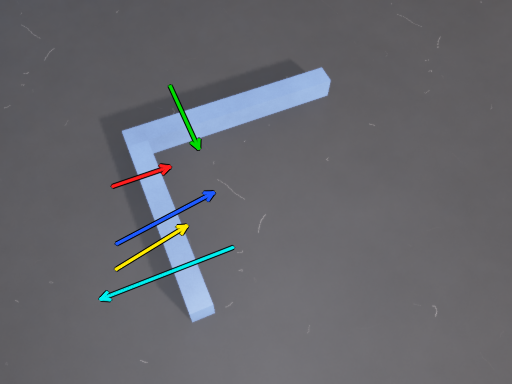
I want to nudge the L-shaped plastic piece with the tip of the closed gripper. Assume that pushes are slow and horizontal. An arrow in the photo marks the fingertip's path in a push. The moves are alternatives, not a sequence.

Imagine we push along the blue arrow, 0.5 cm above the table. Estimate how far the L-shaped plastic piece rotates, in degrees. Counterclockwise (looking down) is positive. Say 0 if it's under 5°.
17

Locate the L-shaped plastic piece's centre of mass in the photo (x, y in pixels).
(205, 158)

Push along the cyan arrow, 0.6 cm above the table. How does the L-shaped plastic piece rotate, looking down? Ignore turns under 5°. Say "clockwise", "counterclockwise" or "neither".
clockwise
